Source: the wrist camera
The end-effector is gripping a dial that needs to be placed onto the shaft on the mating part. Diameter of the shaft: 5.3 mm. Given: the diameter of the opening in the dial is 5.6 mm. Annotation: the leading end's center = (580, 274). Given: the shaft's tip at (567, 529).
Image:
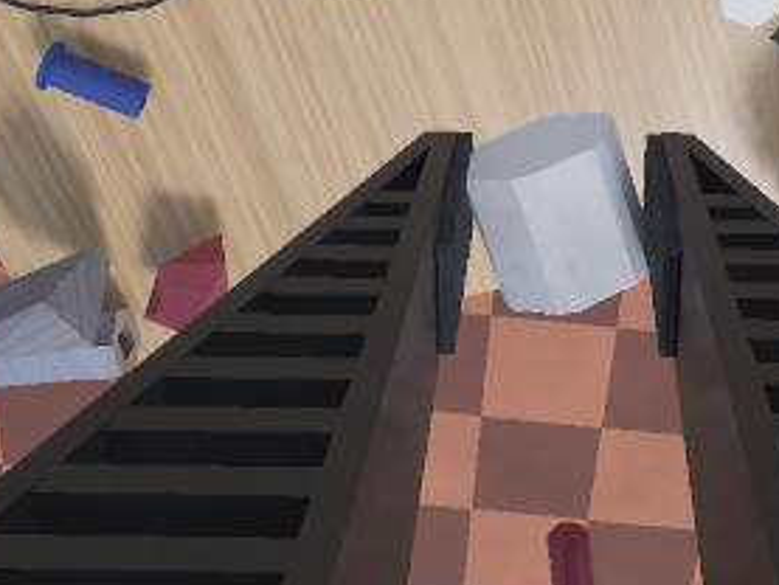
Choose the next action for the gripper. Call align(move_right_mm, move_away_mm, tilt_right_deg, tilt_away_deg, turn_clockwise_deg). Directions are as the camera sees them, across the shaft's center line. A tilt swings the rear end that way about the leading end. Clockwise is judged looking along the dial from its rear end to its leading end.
align(-4.8, -4.6, 12, -4, 0)
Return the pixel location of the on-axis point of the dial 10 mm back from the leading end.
(554, 197)
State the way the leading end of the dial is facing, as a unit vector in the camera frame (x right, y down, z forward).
[0.31, 0.92, 0.25]
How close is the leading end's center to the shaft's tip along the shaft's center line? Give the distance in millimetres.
32 mm
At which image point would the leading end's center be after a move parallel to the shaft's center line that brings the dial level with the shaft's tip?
(602, 500)
